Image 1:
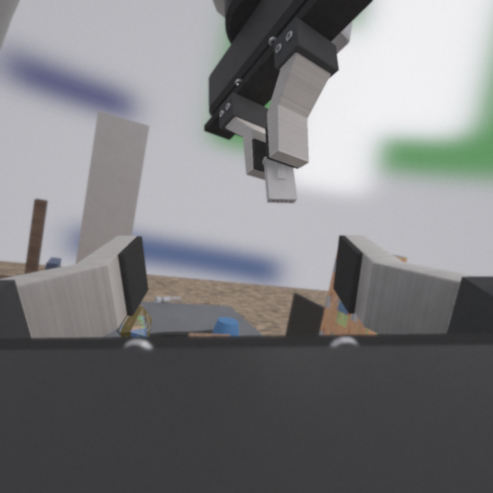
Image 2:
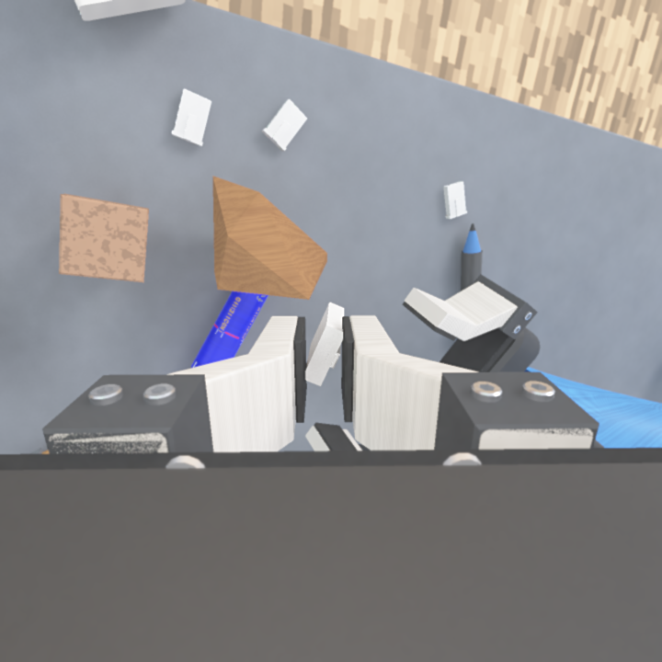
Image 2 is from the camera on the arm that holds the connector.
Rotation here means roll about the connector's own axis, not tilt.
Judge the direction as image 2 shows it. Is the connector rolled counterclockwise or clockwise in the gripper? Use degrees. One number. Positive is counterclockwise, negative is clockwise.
-23
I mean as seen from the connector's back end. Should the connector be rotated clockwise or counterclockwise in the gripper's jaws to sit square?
Counterclockwise
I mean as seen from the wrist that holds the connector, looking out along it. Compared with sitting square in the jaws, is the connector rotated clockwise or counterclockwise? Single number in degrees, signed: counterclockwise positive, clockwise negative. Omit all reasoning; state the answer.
-23
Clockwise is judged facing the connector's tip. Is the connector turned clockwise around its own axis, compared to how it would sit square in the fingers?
No
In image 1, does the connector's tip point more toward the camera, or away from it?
Toward
